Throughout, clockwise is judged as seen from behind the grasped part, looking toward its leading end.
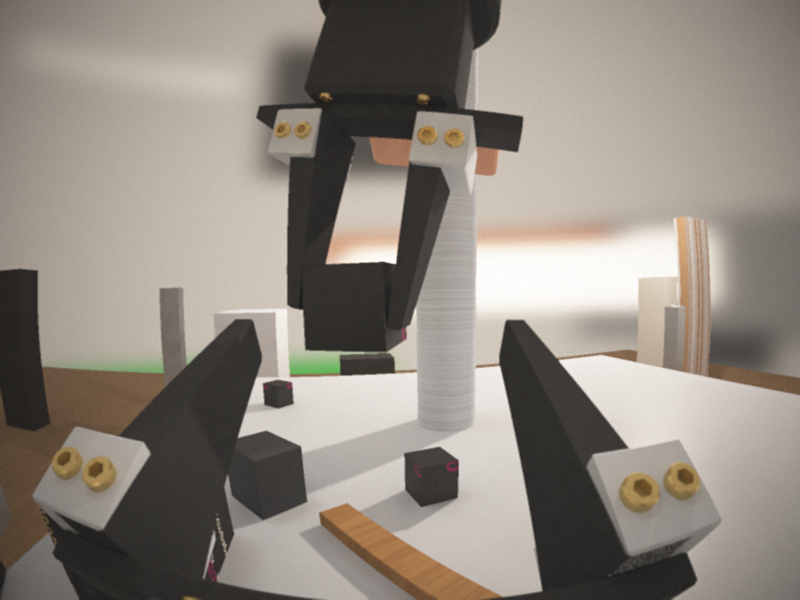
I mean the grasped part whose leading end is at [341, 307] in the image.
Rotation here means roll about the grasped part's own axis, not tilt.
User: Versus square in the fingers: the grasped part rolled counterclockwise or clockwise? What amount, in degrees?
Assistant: 11 deg clockwise

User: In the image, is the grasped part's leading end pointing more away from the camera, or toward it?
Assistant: Toward
